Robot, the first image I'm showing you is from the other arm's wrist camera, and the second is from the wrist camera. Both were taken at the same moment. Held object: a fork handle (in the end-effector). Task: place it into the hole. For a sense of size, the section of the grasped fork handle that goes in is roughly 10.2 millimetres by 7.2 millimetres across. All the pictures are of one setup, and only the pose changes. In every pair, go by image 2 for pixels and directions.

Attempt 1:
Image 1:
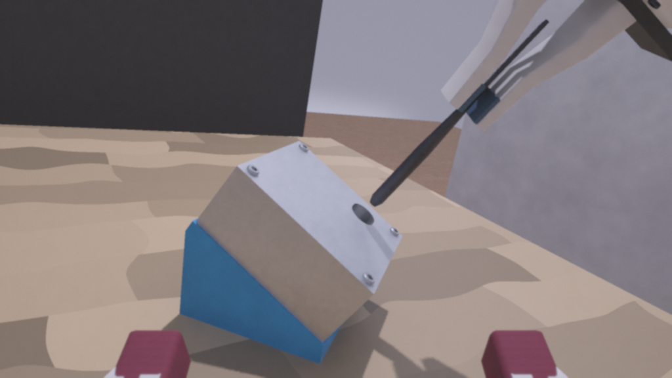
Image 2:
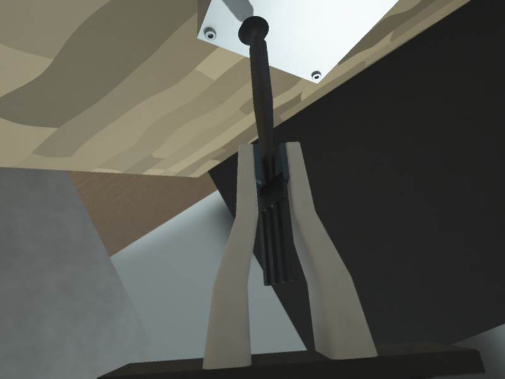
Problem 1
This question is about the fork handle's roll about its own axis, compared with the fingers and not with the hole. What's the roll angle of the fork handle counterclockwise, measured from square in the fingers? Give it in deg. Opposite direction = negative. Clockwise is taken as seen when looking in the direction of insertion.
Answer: -26
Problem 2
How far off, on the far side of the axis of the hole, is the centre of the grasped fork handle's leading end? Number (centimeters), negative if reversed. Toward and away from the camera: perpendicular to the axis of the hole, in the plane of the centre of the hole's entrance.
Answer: -0.21
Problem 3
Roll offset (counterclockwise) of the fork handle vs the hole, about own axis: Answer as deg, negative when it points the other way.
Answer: 0
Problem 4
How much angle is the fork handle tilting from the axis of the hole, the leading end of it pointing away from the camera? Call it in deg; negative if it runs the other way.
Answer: 0
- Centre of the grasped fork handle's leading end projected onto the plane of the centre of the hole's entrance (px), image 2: [256, 27]

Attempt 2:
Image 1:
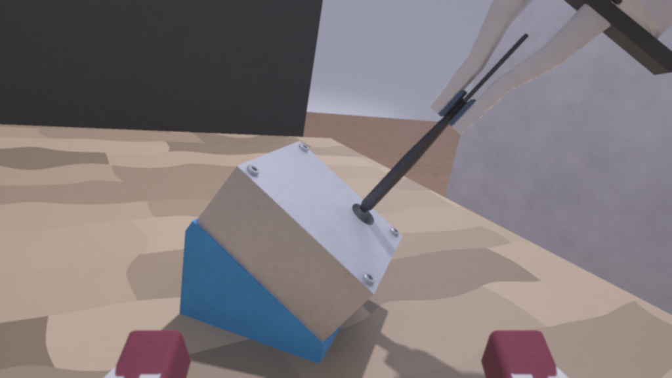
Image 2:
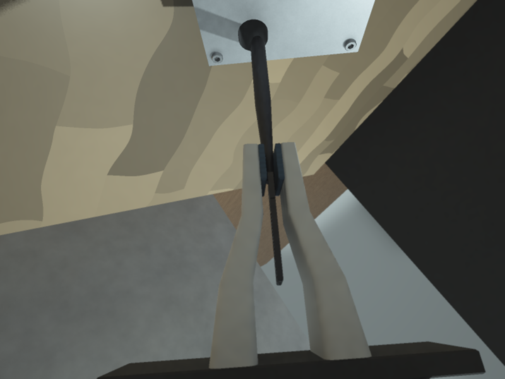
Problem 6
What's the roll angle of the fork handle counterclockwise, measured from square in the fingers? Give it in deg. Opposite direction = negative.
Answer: 5
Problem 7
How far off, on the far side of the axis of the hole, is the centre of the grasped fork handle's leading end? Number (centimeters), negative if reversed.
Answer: 0.21
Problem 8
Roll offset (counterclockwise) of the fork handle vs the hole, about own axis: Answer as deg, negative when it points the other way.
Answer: 0
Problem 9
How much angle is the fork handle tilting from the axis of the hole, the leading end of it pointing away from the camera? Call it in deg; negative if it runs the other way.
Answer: 0
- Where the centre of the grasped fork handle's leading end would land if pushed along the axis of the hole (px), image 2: [256, 39]
